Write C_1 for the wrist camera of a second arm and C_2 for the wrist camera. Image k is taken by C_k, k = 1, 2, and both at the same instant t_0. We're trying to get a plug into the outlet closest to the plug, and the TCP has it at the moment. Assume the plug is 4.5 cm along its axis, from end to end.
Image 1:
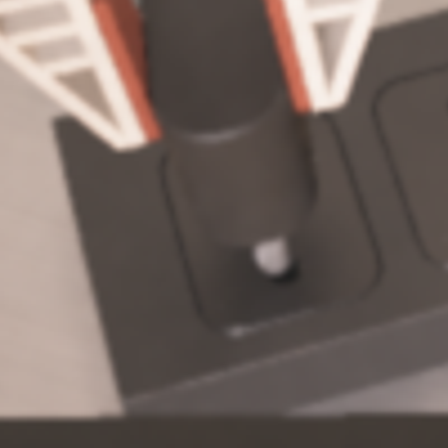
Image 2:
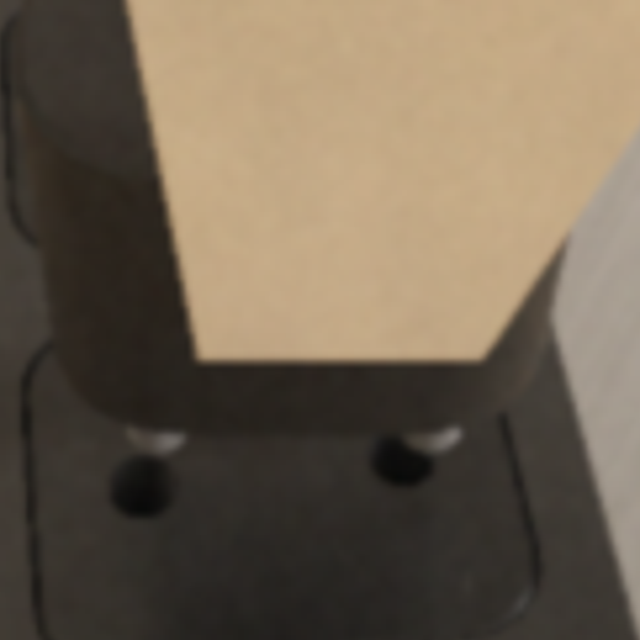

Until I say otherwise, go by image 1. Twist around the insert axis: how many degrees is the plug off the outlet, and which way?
8°, clockwise
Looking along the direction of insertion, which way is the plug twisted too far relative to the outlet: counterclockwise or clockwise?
clockwise
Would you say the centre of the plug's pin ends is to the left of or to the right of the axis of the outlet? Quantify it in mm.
right, 0.2 mm
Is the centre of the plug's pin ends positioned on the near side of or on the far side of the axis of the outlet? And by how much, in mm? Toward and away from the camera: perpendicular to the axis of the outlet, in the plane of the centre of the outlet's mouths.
near side, 1.3 mm
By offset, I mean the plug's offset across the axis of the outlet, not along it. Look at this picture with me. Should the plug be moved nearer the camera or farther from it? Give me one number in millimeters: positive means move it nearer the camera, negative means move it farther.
-1.3 mm
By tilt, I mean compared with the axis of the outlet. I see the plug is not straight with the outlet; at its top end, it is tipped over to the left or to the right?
It is tipped to the left.
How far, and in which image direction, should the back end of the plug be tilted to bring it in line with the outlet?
3° to the right
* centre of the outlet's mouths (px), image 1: (268, 216)
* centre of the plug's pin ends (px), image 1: (267, 205)
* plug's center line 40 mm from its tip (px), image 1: (217, 55)
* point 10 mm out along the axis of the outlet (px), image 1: (261, 183)
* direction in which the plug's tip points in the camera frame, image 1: [0.05, 0.46, 0.89]
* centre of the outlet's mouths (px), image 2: (273, 471)
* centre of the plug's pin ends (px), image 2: (293, 426)
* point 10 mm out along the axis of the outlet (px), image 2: (276, 397)
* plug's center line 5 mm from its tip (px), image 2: (294, 392)
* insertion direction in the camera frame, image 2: [-0.03, 0.70, 0.72]
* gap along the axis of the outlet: 5.7 mm
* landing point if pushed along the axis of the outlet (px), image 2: (290, 467)
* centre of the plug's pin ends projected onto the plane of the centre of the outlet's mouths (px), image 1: (271, 223)
